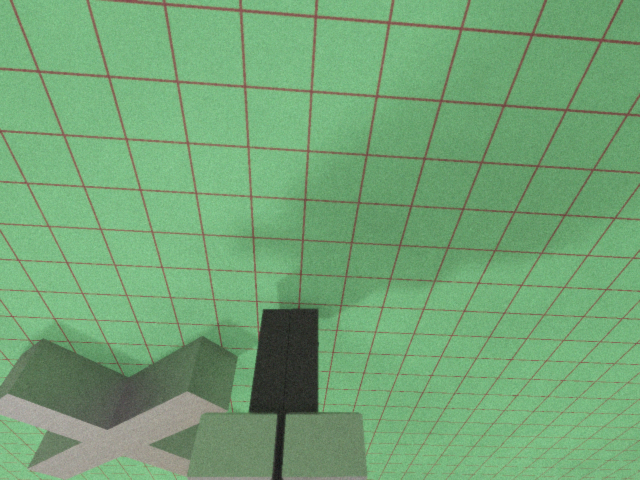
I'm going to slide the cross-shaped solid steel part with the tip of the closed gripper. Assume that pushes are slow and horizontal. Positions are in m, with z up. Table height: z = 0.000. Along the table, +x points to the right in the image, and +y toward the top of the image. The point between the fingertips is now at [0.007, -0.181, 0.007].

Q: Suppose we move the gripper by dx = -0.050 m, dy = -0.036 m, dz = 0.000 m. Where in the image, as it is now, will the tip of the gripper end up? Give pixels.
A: [170, 380]

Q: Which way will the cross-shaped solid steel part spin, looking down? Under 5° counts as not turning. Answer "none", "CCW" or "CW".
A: none
